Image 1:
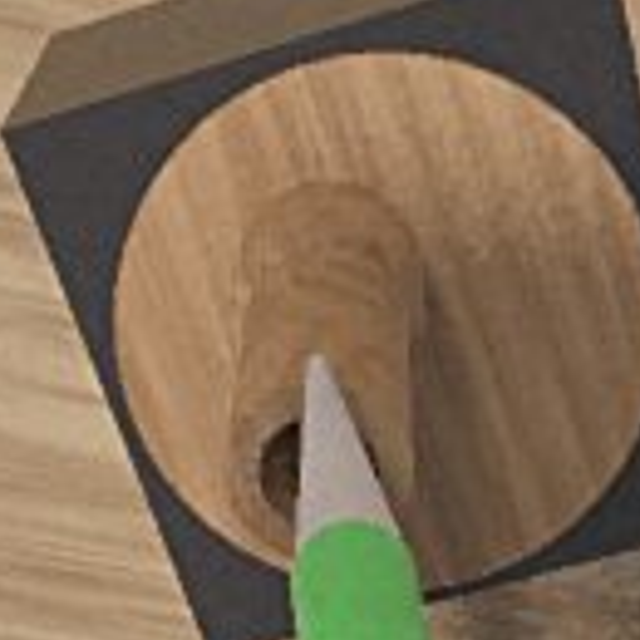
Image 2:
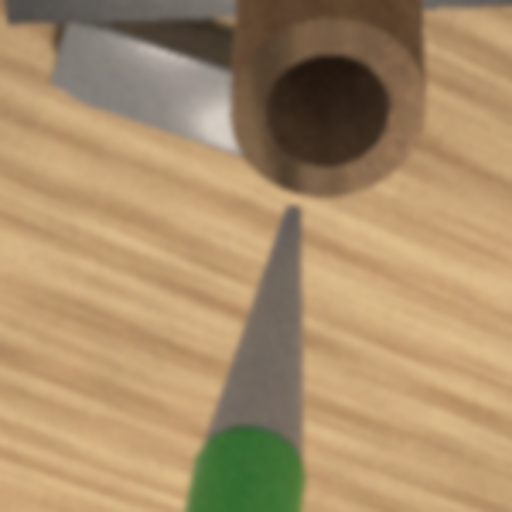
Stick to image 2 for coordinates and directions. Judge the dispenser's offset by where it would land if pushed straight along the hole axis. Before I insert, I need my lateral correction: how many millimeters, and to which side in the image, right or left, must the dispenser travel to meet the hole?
3.3 mm, right
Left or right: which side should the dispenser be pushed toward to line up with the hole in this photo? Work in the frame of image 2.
right
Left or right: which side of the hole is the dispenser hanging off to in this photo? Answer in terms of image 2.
left
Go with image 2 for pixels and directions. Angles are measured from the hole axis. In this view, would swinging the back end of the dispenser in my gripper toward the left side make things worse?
Yes
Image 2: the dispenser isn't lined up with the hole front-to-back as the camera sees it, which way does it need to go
forward, toward the camera
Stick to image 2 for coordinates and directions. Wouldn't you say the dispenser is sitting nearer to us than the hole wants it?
No
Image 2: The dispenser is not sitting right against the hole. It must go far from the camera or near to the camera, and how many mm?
Near to the camera, by 11.4 mm.
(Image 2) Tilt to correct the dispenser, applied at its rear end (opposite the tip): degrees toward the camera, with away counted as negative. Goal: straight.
-4°
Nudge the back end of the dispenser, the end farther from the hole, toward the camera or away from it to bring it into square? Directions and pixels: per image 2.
Away from it
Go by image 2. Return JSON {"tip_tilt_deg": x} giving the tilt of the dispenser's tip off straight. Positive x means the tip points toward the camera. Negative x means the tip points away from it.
{"tip_tilt_deg": -4}
